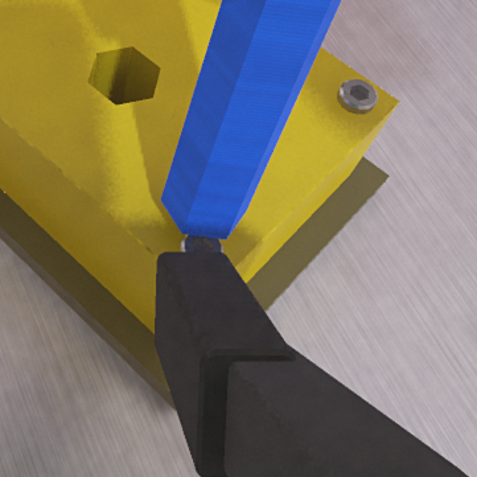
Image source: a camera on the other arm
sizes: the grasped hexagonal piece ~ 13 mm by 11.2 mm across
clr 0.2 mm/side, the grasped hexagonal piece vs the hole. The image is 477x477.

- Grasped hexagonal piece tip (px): (203, 205)
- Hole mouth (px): (124, 75)
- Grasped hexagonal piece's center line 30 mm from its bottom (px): (256, 64)
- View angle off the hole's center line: 37°
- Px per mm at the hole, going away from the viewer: 4.6
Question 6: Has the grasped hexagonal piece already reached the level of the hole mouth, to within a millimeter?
No
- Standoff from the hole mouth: 4.5 mm
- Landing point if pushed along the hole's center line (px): (197, 218)
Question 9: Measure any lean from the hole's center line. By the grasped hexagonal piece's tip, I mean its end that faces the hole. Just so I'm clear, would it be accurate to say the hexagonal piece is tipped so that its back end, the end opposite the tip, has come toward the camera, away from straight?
No
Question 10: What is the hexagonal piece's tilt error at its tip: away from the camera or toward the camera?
The tip is off by 8° toward the camera.
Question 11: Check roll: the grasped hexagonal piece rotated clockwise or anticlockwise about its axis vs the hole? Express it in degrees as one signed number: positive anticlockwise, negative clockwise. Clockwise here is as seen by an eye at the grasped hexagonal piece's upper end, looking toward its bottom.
-21
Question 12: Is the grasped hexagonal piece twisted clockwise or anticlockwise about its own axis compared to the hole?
Clockwise
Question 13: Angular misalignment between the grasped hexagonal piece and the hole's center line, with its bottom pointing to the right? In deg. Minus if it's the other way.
0
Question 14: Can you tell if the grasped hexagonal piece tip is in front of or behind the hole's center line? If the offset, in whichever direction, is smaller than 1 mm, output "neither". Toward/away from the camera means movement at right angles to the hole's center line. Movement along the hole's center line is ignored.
In front
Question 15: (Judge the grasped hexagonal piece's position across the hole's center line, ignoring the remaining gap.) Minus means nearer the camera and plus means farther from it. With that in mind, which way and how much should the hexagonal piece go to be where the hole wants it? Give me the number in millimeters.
+23.6 mm
